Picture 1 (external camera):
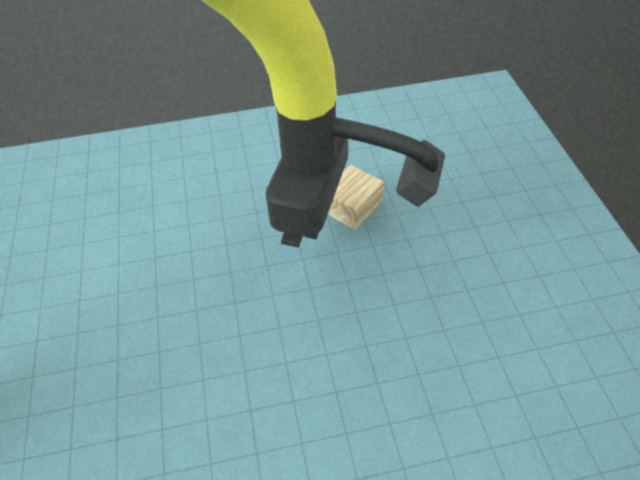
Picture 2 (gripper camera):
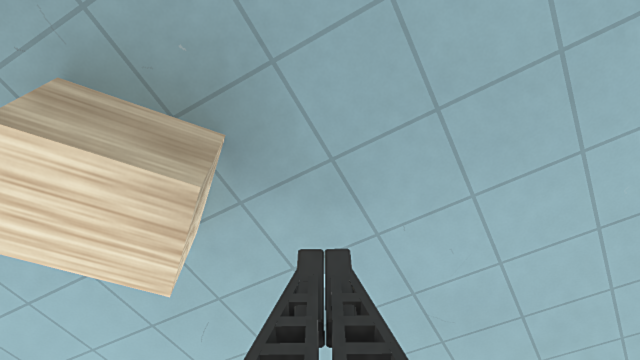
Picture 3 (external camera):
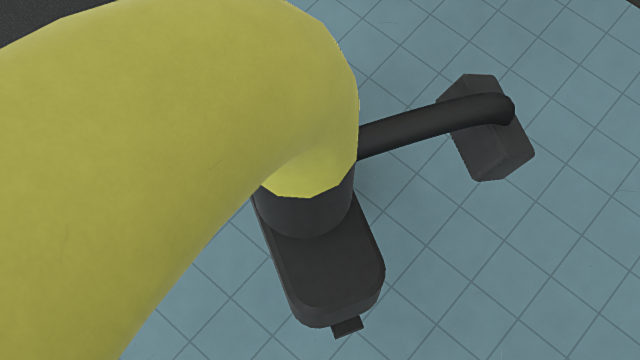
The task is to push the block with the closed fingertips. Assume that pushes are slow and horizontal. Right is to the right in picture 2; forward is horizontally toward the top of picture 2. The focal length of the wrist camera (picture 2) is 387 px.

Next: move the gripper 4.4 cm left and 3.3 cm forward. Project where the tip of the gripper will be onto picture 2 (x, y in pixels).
(150, 166)

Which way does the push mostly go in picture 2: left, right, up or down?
left

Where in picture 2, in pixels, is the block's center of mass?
(115, 189)

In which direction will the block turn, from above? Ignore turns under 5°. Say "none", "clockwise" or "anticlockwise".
anticlockwise
